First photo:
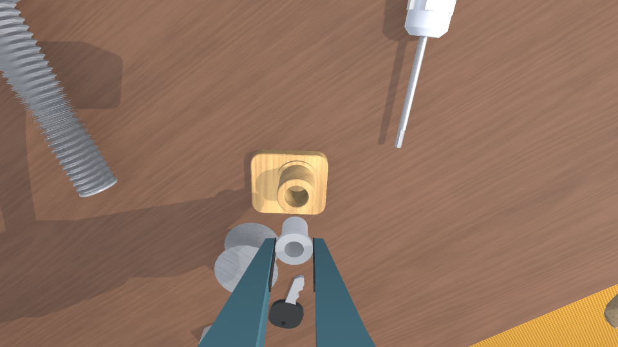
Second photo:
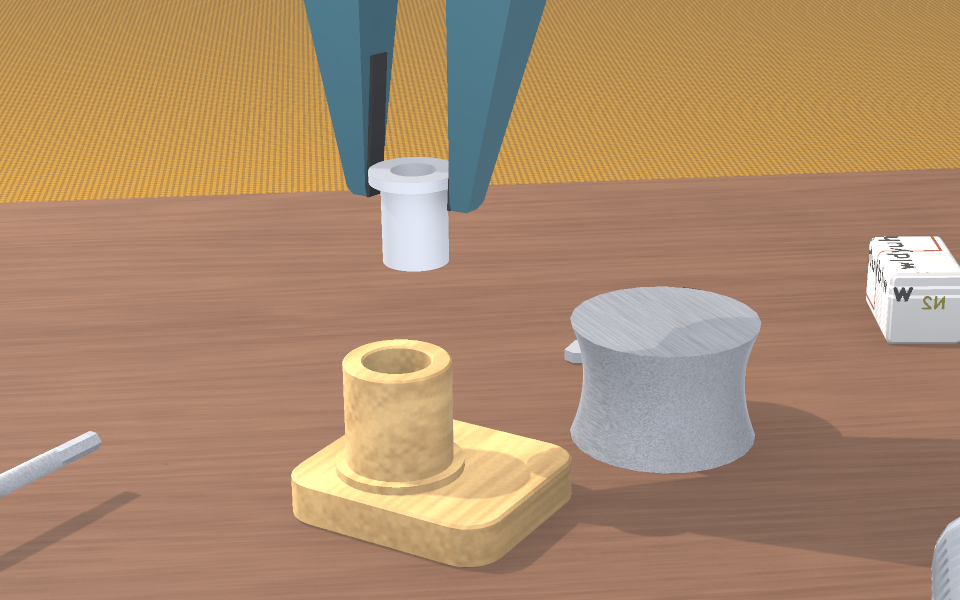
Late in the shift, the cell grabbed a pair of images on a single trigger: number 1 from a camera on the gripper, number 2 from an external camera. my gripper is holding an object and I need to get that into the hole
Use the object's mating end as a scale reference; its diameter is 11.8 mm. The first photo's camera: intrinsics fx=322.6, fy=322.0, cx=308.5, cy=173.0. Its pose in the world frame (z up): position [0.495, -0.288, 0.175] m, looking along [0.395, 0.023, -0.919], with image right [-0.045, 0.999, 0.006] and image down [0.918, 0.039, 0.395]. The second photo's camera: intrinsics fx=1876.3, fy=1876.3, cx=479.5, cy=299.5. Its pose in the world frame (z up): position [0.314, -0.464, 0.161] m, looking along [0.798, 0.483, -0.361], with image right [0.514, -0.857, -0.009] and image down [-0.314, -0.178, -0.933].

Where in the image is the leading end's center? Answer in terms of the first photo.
(295, 227)
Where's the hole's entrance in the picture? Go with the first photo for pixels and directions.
(296, 197)
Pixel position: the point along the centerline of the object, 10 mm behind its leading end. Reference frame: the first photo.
(294, 239)
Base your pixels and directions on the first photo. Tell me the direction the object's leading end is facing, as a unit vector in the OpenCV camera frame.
[-0.01, -0.40, 0.92]
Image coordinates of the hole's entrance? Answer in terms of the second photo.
(397, 359)
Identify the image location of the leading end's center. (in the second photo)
(416, 260)
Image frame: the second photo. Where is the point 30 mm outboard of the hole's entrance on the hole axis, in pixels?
(392, 200)
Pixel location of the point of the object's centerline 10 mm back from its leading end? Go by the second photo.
(414, 207)
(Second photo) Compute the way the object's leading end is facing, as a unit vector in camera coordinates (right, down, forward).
[0.02, 0.94, 0.35]
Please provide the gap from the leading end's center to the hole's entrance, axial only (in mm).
17
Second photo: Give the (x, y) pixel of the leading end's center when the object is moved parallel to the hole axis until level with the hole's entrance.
(418, 345)
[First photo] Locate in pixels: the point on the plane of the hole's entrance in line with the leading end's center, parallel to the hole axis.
(296, 209)
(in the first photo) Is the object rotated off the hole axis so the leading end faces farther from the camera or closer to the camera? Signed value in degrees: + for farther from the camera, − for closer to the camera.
0
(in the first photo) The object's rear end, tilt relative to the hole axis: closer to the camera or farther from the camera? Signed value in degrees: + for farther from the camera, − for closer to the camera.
0
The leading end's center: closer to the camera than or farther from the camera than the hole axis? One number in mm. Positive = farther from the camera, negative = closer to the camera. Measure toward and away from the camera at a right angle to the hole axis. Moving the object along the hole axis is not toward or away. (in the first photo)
7
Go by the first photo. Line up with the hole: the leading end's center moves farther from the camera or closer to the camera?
closer
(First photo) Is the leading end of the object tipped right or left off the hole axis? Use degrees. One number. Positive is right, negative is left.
-1
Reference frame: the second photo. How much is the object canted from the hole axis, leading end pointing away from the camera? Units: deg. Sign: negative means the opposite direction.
0
